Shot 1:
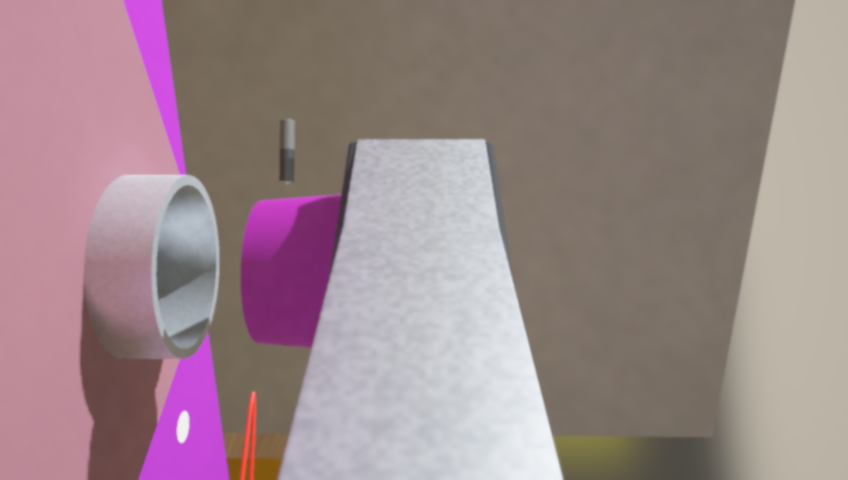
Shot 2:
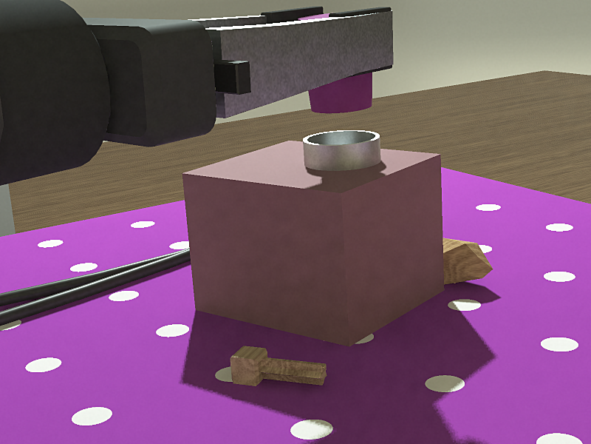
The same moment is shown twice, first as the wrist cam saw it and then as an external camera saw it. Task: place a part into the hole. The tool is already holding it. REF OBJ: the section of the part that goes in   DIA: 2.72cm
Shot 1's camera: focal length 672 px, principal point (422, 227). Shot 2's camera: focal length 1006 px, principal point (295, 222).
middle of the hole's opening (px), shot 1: (189, 266)
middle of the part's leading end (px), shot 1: (262, 271)
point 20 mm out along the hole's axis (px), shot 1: (306, 266)
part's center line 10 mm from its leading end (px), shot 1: (320, 271)
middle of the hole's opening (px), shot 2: (341, 137)
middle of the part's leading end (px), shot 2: (341, 107)
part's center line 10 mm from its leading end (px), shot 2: (339, 82)
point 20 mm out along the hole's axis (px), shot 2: (338, 88)
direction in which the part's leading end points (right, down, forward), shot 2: [0.09, 0.96, 0.27]
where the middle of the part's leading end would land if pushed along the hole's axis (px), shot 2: (343, 137)
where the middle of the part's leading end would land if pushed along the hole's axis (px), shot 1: (191, 271)
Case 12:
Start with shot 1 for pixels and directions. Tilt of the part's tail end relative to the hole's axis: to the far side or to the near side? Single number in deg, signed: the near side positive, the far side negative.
+1
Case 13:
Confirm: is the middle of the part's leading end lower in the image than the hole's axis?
yes
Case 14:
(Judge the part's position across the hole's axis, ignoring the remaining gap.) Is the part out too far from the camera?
Yes
